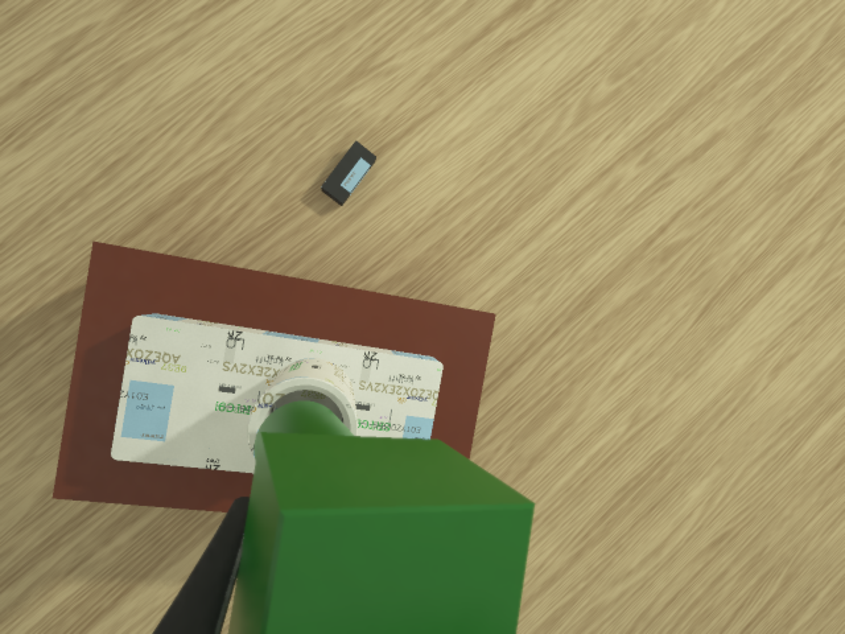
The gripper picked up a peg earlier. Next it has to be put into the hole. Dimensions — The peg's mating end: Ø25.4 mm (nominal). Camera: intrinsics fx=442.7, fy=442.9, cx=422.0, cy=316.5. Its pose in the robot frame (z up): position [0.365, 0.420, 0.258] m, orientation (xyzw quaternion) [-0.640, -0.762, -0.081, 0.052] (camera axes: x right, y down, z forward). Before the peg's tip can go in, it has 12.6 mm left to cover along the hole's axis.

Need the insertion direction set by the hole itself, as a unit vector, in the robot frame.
[0.00, 0.00, -1.00]

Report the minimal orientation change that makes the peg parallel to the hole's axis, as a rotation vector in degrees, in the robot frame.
[13, 3, 0]

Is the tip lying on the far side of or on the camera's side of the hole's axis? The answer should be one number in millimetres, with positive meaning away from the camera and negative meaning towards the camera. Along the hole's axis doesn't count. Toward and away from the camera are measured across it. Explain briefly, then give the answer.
Tip at [300, 443], hole at [303, 430]
Gap along the axis ≈ 12.6 mm
Pushed straight in, it lands at [303, 430]
Its miss has a component of 0.1 px towards the camera
Scale that way ≈ 3.11 px/mm
Offset = 0.1 / 3.11 = 0.0 mm
So: 0.0

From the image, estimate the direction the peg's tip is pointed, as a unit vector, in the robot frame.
[0.06, -0.22, -0.97]

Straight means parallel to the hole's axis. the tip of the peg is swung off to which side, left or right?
left

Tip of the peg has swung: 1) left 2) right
1

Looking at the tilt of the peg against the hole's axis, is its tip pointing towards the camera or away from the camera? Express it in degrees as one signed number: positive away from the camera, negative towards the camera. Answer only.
4

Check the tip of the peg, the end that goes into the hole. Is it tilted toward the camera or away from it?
Away from it

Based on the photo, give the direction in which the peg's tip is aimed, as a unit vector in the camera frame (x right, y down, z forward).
[-0.40, -0.04, 0.91]

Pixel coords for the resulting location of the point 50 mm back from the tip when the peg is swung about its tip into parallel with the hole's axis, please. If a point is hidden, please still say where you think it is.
[275, 536]
